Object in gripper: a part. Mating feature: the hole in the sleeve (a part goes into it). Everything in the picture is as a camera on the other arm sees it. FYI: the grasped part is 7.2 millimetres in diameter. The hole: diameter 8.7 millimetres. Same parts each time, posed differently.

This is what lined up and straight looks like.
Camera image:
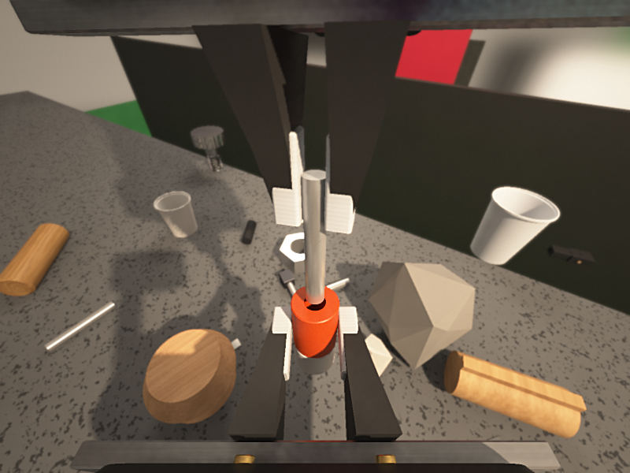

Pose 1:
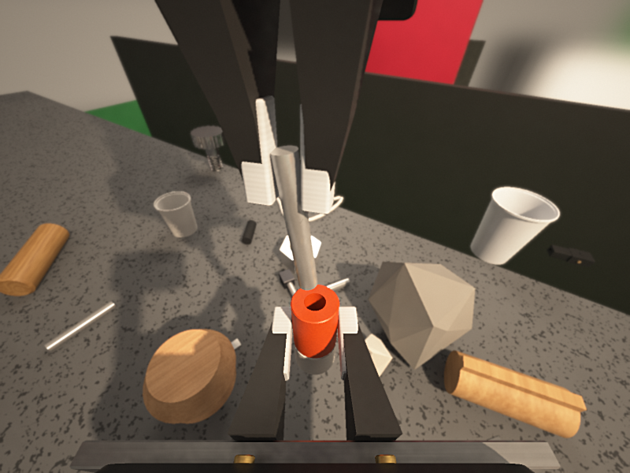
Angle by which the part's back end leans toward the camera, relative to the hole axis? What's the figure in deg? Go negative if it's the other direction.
1

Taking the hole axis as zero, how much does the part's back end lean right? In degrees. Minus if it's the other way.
-6

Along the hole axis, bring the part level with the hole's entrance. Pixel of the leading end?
(308, 300)

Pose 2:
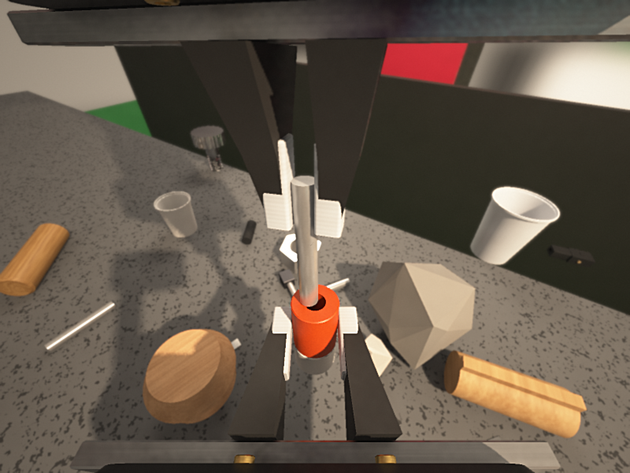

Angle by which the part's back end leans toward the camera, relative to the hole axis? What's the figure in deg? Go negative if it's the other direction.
0

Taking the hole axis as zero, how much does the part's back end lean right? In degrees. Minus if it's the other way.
-1

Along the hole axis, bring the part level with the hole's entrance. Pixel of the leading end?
(309, 300)
